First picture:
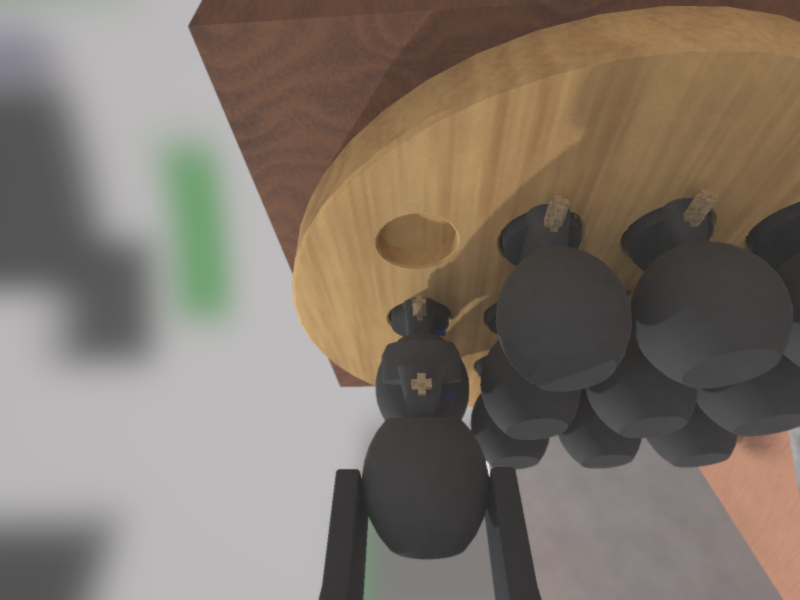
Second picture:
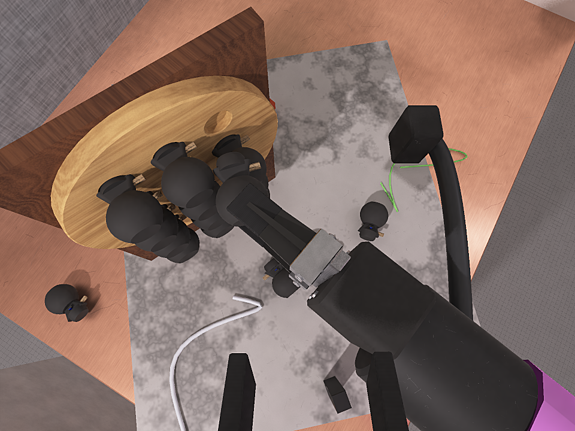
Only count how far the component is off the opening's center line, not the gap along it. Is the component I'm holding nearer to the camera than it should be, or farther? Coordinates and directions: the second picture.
It's nearer than it should be.
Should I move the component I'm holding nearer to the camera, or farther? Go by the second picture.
I should move it farther.
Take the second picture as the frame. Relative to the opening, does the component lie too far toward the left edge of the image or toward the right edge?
It lies too far toward the left edge.
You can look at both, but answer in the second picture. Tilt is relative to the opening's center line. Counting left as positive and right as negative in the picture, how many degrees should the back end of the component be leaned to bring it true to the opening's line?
-18°
